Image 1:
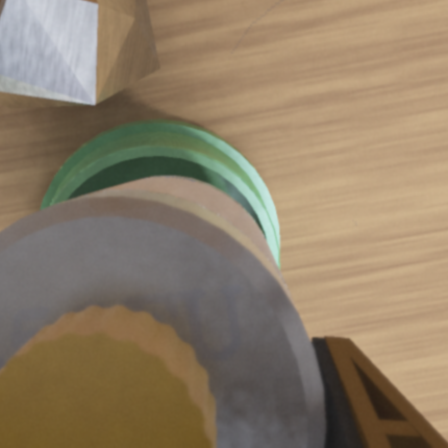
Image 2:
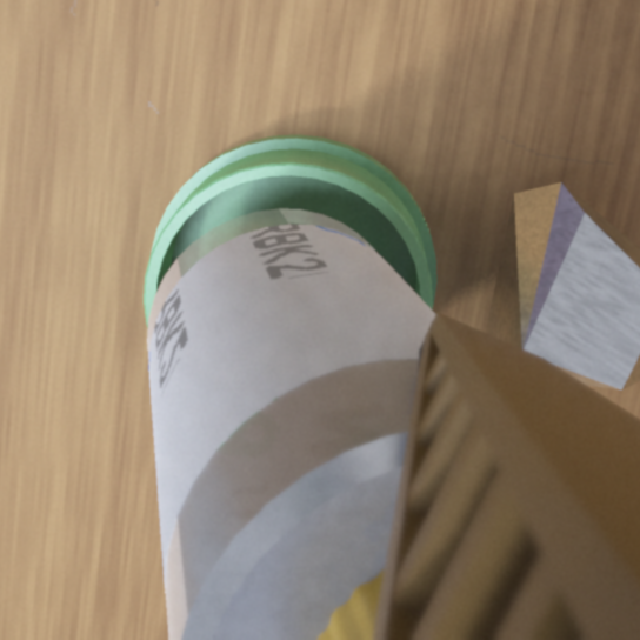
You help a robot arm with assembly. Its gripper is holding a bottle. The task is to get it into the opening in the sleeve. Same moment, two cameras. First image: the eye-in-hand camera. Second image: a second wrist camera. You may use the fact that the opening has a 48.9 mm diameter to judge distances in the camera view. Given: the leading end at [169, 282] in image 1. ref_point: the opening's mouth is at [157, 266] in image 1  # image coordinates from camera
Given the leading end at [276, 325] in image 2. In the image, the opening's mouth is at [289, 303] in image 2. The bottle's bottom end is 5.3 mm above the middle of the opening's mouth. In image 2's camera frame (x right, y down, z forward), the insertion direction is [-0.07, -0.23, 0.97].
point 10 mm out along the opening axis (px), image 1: [156, 285]
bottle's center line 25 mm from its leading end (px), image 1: [158, 305]
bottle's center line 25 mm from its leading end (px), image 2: [303, 385]
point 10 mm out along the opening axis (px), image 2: [285, 324]
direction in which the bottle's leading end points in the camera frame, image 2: [-0.33, -0.23, 0.92]
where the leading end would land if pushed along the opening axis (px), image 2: [278, 313]
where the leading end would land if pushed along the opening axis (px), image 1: [169, 271]
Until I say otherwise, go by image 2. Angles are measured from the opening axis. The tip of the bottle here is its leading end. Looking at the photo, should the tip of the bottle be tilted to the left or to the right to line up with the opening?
To the right.
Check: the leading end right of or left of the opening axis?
left
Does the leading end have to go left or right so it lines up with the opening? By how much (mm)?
1.6 mm right
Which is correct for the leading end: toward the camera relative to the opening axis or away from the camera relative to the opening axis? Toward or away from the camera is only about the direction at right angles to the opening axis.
away
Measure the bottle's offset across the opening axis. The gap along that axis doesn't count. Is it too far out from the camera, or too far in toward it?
Too far out from the camera, 2.4 mm.
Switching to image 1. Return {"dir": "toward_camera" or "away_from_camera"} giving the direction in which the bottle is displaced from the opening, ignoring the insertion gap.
{"dir": "away_from_camera"}
